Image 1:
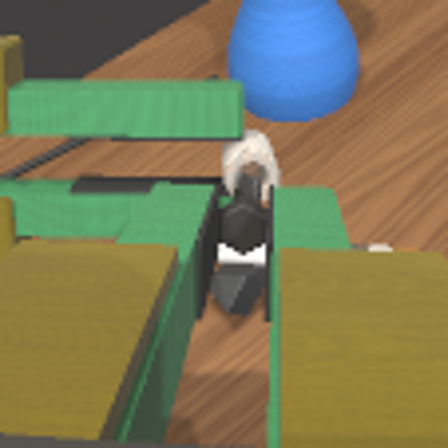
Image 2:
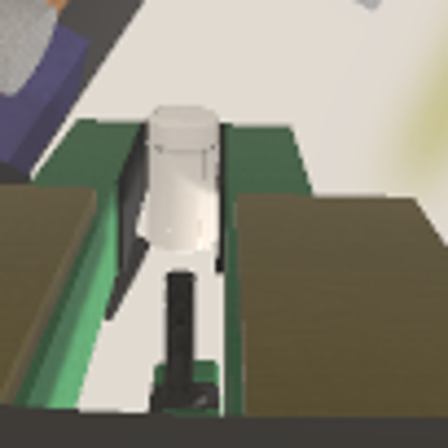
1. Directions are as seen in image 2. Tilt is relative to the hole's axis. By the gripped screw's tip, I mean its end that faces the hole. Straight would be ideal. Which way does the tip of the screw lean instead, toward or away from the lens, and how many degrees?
Away from the lens, 5.1°
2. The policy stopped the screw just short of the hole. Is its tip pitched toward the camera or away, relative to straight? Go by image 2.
Its tip is pitched away from the camera.
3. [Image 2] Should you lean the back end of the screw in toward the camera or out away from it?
away
